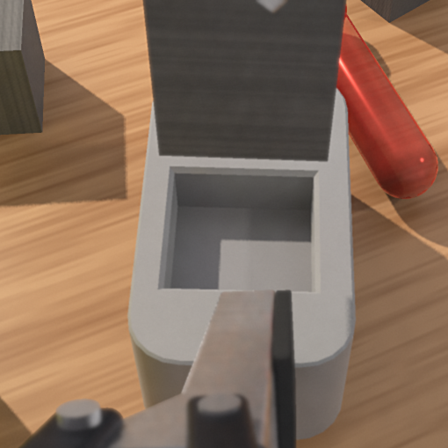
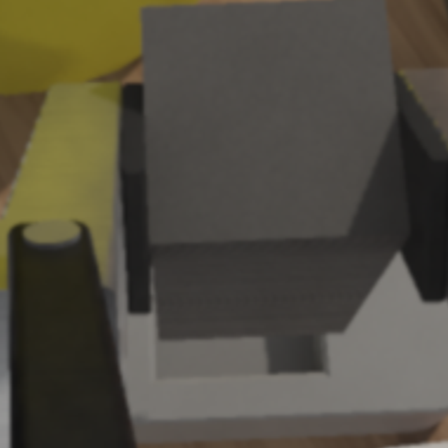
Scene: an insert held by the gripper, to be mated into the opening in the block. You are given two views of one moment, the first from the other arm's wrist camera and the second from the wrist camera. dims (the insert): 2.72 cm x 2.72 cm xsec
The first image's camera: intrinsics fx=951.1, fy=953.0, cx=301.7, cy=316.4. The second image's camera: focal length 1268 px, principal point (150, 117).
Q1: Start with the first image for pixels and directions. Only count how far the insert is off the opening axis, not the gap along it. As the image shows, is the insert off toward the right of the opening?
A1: Yes

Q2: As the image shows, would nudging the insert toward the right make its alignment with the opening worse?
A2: Yes

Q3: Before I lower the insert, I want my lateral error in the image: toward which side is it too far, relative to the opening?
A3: The right.
